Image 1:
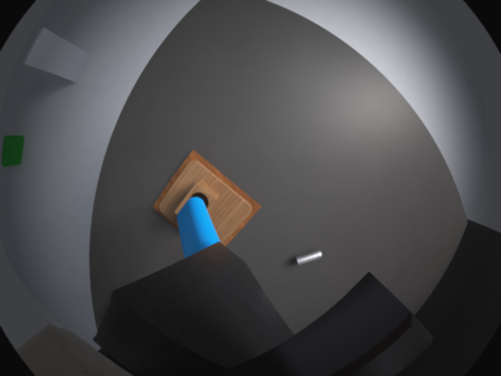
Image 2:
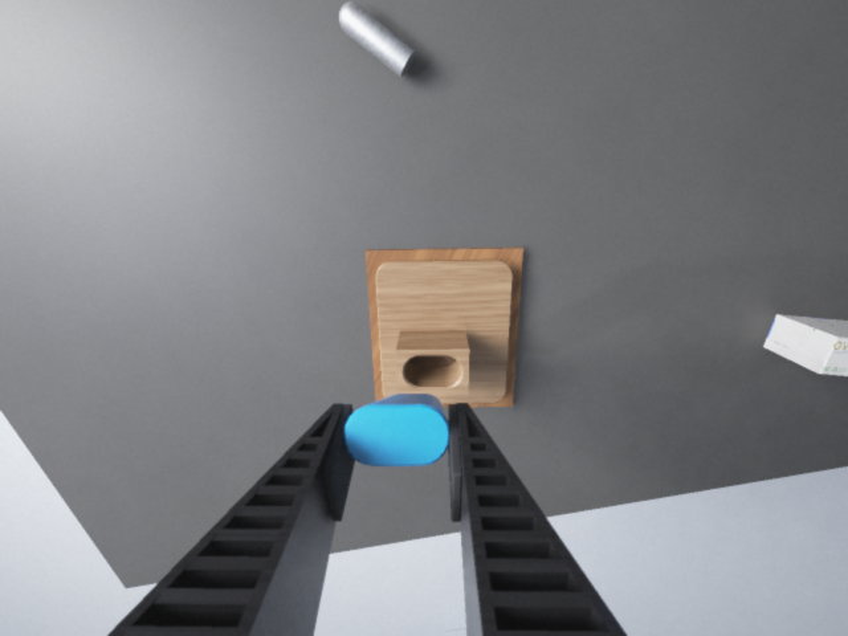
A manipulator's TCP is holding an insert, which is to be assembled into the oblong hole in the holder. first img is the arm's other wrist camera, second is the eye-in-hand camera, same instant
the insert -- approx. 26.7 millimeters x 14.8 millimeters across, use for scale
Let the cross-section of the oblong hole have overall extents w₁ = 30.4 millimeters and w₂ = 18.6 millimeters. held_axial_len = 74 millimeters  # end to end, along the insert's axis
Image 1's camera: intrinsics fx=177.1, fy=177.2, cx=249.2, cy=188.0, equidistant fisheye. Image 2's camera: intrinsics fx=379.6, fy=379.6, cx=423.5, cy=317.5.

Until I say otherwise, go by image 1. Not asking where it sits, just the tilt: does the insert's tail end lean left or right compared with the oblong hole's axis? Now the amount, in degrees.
Right, 21 degrees

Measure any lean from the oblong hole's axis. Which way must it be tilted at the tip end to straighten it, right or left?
right

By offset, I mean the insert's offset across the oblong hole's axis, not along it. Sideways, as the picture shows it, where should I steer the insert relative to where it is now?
Further left

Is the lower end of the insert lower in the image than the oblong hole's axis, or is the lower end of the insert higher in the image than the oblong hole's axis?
Higher

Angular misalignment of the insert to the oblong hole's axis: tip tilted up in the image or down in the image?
Up

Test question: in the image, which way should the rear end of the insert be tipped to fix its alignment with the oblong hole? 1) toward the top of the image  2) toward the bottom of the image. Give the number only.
1
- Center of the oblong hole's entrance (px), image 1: [194, 206]
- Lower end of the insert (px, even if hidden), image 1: [190, 210]
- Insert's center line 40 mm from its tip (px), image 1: [201, 248]
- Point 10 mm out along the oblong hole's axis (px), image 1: [192, 209]
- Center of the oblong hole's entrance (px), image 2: [432, 372]
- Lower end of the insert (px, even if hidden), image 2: [412, 410]
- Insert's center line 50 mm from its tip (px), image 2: [404, 423]
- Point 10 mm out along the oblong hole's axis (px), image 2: [432, 381]
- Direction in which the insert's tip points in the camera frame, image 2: [0.02, 0.16, 0.99]
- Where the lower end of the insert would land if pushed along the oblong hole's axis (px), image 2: [415, 373]
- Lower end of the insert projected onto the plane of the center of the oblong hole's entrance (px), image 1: [199, 199]
